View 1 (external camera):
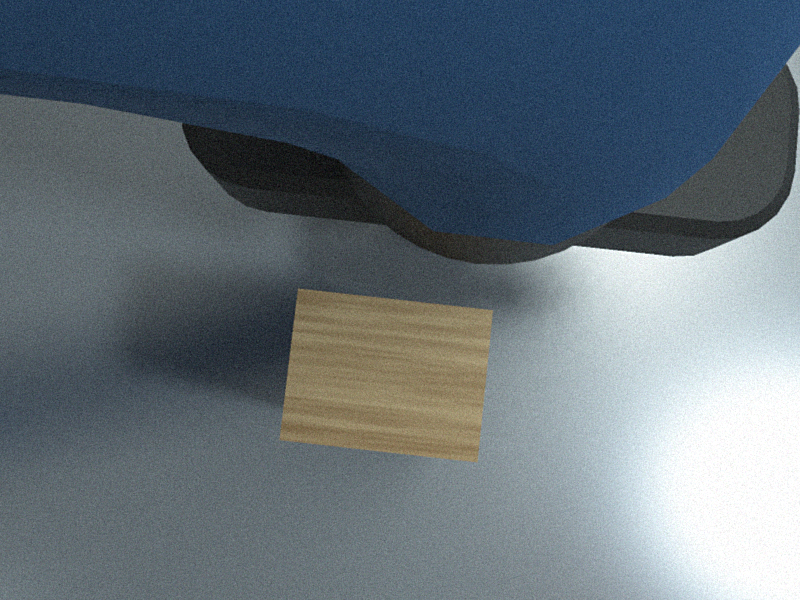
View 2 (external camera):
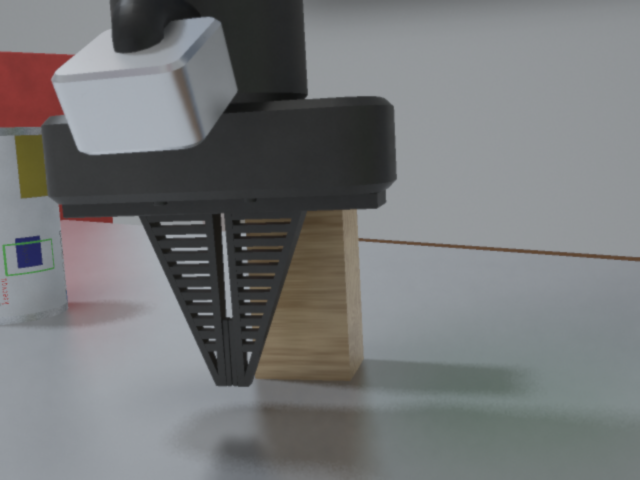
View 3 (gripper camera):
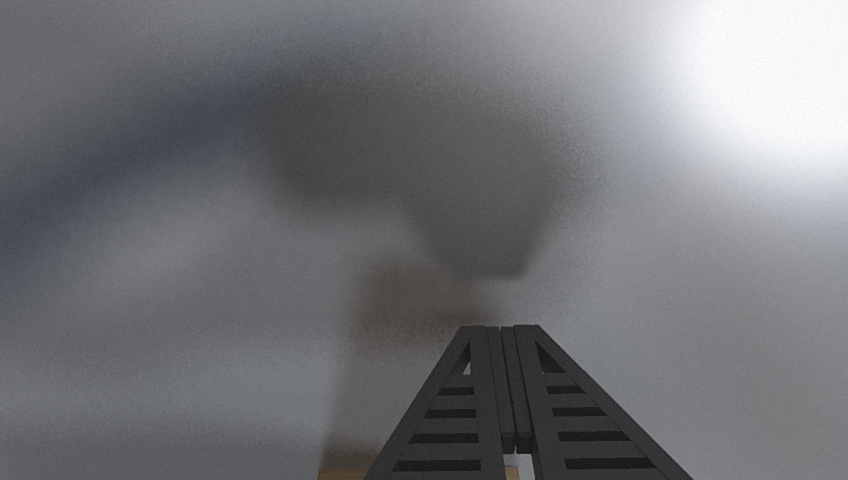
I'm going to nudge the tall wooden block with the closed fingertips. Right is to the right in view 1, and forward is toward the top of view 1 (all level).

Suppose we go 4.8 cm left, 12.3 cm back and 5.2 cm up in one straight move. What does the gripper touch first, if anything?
The tall wooden block
